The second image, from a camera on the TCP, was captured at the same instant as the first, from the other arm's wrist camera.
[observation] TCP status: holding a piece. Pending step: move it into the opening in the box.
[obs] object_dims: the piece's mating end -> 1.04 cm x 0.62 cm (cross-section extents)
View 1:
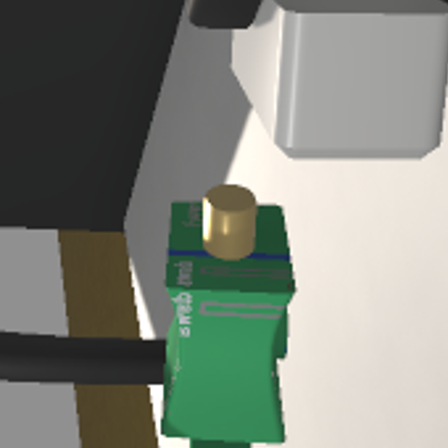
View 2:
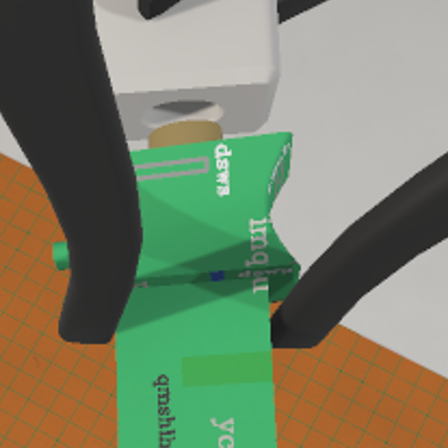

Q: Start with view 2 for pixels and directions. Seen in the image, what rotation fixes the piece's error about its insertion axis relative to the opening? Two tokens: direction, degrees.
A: clockwise 7

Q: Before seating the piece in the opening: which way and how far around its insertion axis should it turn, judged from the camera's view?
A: clockwise 7°

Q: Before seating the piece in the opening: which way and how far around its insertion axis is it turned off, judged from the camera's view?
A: counterclockwise 7°

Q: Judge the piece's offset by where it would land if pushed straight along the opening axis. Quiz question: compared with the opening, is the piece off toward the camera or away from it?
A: Toward it

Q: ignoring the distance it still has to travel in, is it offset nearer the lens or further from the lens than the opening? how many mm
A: nearer the lens, 12 mm

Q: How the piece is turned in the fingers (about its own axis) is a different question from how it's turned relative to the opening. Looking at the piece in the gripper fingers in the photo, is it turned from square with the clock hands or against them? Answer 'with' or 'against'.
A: against
